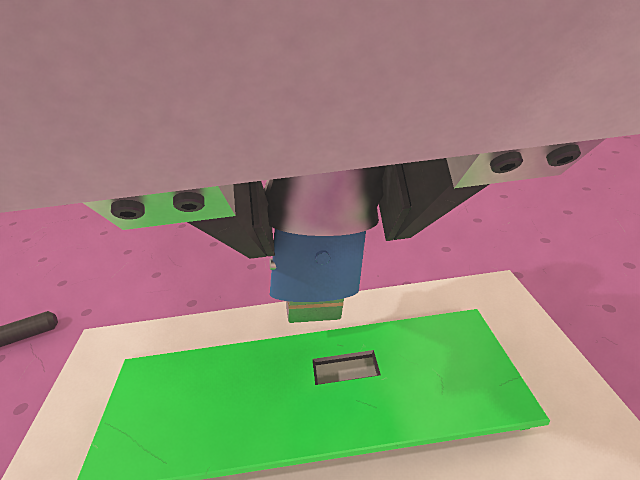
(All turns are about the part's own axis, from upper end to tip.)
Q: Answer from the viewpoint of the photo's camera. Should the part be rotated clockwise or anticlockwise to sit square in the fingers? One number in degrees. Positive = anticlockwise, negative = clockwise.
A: -5
